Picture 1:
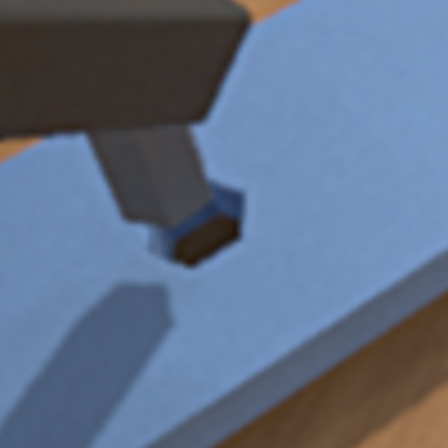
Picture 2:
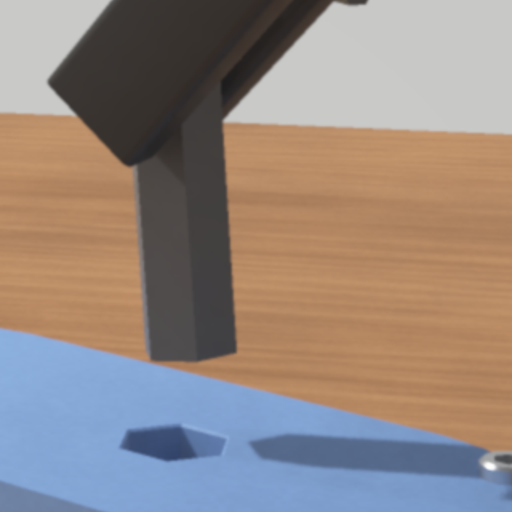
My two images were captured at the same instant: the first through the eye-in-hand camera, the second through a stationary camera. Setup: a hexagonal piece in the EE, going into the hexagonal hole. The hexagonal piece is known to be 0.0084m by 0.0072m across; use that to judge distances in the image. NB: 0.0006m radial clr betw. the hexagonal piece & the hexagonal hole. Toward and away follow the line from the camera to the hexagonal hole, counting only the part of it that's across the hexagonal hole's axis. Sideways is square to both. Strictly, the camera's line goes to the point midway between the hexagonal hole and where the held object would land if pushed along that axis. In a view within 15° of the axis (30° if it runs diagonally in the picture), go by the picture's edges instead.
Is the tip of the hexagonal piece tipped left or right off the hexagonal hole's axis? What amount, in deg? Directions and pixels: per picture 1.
7° left

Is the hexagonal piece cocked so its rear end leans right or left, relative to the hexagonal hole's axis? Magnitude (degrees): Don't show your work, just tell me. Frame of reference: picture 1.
7° right

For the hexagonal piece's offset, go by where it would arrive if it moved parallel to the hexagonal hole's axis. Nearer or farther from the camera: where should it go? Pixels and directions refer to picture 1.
farther

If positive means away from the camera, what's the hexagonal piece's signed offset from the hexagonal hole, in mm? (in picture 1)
-1.1 mm

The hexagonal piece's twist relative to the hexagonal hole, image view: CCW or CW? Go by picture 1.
CCW

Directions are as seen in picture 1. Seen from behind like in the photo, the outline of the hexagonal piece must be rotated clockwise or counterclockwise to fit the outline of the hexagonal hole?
clockwise
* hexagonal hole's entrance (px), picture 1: (195, 222)
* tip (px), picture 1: (164, 191)
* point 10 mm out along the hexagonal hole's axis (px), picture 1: (158, 166)
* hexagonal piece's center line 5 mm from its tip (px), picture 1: (151, 157)
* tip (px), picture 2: (190, 351)
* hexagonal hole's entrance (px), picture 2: (174, 442)
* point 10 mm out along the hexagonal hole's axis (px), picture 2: (178, 328)
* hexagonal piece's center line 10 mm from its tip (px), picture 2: (183, 234)
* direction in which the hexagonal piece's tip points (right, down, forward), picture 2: [0.08, 0.96, 0.25]
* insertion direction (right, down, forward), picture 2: [-0.01, 0.94, 0.33]
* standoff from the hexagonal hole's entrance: 7.9 mm
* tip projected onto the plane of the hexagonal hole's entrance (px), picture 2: (188, 440)
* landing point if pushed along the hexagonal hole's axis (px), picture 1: (194, 234)

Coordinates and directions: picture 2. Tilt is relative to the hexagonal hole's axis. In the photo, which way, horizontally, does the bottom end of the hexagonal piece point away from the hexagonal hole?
Right

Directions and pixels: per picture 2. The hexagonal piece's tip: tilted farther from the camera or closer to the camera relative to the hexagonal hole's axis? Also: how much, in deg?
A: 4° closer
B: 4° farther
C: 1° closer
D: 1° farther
A

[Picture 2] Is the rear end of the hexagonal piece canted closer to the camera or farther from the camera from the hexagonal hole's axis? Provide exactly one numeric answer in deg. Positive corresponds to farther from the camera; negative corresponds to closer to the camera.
4
